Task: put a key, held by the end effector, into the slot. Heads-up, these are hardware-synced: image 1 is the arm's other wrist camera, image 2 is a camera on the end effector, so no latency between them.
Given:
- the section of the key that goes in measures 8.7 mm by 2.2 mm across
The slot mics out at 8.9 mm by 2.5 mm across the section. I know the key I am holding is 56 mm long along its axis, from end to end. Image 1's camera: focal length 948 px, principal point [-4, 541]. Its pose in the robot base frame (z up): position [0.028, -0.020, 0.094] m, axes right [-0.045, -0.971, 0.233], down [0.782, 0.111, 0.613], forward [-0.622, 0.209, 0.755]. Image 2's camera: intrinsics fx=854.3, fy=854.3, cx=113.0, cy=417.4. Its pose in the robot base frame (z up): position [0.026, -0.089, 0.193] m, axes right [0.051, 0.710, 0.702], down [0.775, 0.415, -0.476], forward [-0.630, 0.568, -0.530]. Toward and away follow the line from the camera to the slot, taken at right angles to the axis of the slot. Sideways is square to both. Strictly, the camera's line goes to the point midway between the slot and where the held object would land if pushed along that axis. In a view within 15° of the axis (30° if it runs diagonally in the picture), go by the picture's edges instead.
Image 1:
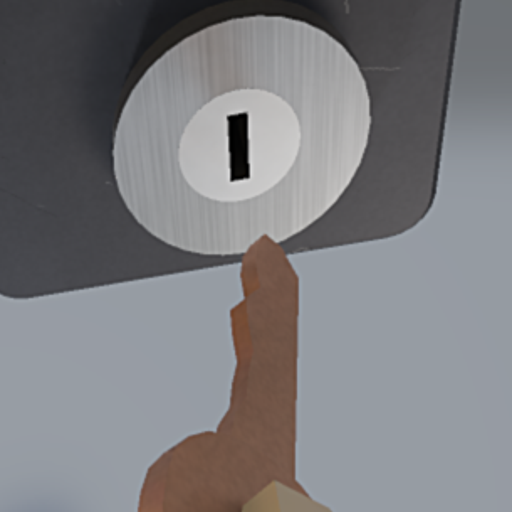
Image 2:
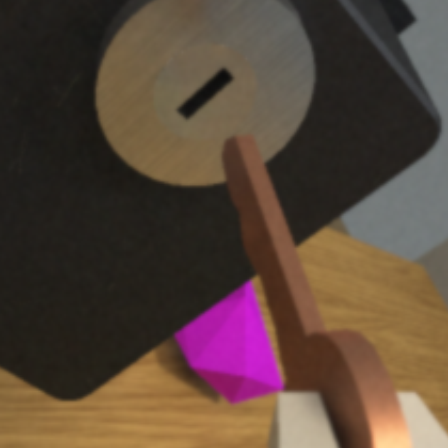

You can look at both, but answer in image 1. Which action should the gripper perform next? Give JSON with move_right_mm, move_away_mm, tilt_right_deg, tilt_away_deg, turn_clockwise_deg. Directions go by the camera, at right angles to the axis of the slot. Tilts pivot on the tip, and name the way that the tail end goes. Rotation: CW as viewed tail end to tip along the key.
{"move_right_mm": -0.6, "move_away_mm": -2.8, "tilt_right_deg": 9, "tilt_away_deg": 2, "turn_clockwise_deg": 42}
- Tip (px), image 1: [265, 246]
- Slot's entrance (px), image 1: [238, 147]
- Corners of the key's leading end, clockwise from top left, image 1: [250, 245], [265, 233], [281, 246], [266, 258]
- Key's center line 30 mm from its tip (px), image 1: [255, 436]
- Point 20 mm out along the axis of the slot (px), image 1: [259, 242]
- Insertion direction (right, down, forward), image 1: [0.04, -0.78, 0.62]
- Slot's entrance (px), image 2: [204, 94]
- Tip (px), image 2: [231, 147]
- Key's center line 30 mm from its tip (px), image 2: [296, 332]
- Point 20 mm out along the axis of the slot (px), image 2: [223, 178]
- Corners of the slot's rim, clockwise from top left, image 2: [175, 109], [223, 66], [234, 78], [187, 120]
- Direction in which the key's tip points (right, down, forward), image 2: [-0.16, -0.83, 0.53]
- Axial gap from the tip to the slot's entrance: 17 mm
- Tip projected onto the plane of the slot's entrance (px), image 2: [214, 76]
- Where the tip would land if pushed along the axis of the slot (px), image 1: [247, 165]
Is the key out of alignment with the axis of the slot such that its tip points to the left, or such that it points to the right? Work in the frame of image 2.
Left
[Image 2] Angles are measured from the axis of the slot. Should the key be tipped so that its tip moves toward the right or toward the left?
Its tip should move toward the right.
